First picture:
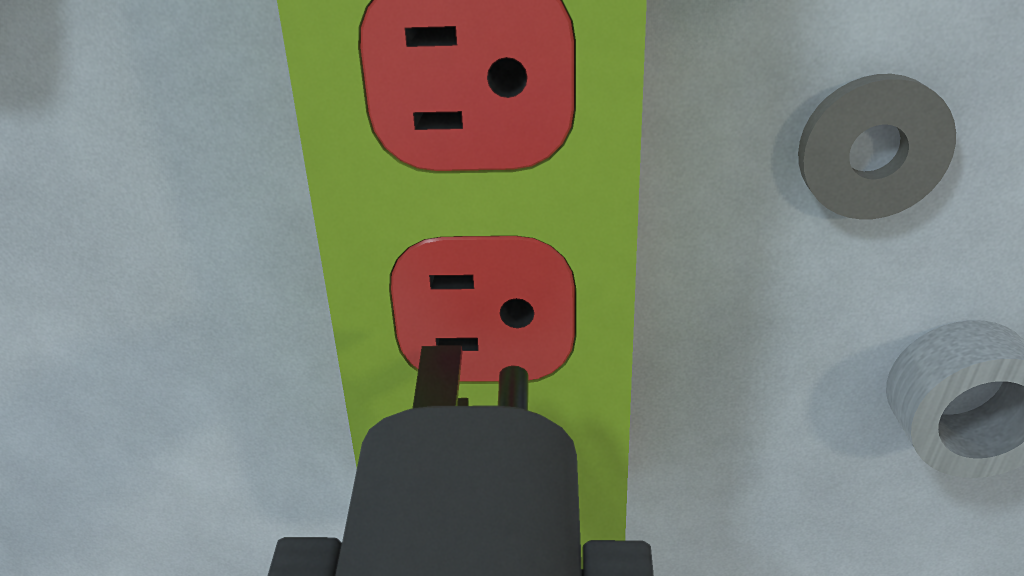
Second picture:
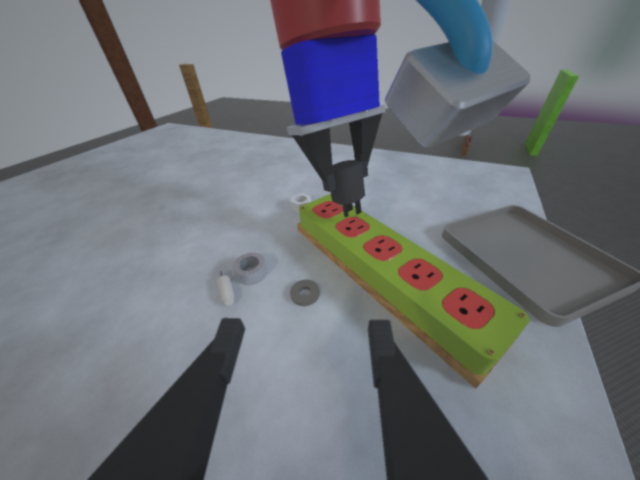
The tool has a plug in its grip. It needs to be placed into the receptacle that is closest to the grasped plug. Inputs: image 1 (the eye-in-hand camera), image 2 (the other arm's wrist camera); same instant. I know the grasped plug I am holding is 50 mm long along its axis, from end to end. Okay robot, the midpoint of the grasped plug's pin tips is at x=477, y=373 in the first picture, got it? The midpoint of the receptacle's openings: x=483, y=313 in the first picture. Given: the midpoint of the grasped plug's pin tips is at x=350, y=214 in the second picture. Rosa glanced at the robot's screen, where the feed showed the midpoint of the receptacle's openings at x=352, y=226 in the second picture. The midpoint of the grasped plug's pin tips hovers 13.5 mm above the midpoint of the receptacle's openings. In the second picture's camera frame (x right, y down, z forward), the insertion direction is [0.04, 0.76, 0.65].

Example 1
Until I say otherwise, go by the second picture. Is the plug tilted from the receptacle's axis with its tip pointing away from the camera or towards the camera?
towards

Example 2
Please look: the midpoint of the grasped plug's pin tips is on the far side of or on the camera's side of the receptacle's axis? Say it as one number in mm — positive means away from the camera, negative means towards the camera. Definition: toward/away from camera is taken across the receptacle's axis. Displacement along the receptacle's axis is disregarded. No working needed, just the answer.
2.4

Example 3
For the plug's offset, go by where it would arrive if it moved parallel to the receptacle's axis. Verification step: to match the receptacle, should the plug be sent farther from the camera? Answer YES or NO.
NO

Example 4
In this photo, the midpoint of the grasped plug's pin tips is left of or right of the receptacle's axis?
left

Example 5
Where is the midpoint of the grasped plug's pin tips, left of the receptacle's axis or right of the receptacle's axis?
left

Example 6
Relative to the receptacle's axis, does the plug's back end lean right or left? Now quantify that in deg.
left, 10.0°

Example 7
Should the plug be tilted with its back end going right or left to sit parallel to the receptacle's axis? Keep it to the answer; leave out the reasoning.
right

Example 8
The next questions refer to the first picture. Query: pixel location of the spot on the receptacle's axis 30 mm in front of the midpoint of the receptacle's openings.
x=466, y=420

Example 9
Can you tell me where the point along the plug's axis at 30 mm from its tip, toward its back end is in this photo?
x=465, y=540

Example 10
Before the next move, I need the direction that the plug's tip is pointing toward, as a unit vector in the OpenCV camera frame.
[0.03, -0.67, 0.74]

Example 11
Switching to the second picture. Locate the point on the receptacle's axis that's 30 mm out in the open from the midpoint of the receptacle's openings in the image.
x=353, y=201

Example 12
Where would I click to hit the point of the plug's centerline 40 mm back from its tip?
x=345, y=175

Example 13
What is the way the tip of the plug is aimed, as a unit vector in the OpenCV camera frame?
[0.19, 0.85, 0.49]

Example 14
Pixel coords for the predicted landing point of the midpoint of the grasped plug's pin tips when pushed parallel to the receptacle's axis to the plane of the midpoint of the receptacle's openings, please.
x=350, y=224

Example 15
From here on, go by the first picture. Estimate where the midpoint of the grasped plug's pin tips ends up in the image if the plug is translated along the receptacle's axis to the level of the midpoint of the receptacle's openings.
x=484, y=330
